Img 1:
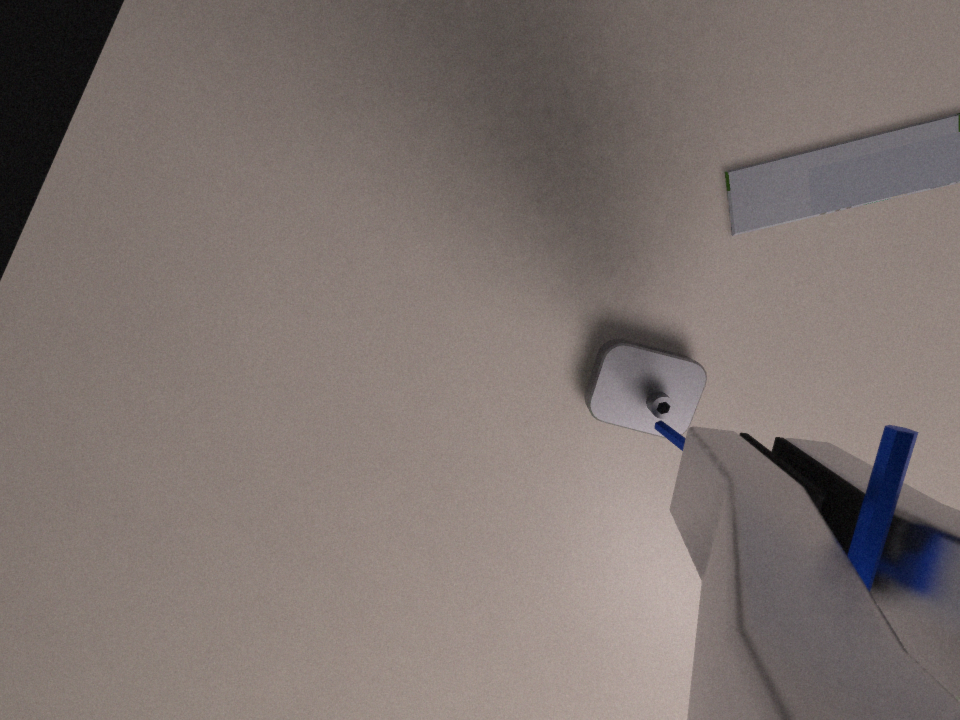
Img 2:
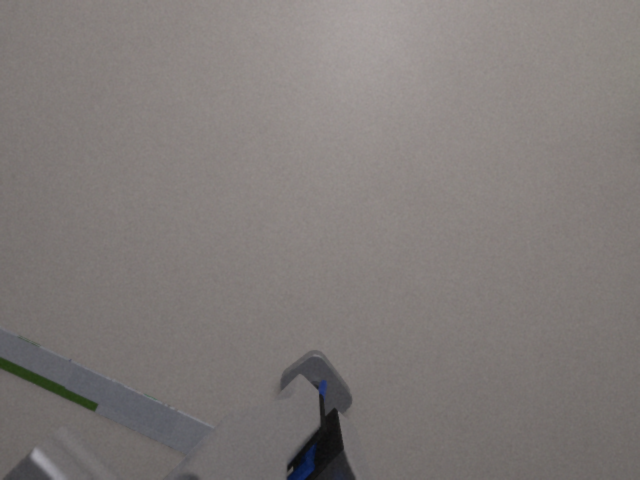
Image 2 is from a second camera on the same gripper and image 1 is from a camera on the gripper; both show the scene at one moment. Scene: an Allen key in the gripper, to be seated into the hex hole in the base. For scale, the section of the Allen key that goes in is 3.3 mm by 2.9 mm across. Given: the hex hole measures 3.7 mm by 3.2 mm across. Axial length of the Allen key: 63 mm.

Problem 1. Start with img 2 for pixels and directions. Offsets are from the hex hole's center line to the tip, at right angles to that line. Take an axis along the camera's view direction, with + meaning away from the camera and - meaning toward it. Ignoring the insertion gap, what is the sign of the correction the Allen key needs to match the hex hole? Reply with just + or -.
+
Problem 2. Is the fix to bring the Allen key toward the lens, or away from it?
Away from the lens, 2 mm.
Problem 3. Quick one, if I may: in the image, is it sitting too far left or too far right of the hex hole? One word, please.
right
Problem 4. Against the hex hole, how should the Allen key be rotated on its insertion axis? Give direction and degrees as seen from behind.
Clockwise 8°
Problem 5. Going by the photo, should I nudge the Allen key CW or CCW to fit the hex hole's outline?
Nudge it 8° CW.
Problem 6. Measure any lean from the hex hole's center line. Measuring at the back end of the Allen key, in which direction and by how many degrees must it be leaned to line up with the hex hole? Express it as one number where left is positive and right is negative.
-6°
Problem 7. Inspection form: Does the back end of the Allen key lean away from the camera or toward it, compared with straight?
The back end leans 3° toward the camera.
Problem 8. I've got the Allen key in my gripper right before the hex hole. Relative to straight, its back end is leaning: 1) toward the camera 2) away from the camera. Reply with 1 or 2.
1
